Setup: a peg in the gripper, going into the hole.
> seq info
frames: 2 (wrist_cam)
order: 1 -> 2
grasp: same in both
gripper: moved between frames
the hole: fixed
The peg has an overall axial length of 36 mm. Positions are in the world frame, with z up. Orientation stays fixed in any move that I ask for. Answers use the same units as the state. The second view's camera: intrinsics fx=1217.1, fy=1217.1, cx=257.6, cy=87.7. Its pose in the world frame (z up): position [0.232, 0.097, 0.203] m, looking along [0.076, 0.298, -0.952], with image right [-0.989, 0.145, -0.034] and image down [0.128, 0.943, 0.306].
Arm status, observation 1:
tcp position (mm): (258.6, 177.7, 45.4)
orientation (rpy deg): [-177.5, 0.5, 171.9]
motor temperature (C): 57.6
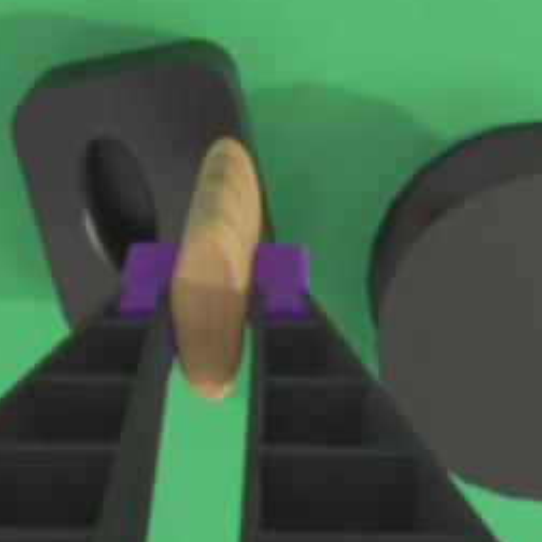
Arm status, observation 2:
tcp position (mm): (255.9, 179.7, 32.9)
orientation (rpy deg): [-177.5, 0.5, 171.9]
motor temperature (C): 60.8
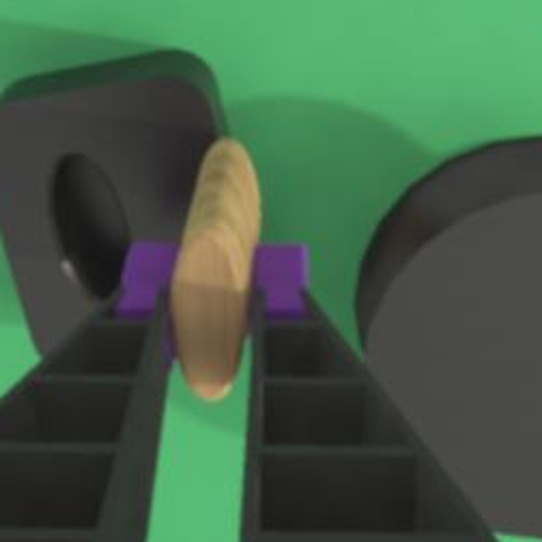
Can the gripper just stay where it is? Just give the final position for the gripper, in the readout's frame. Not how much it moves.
(255.9, 179.7, 32.9)
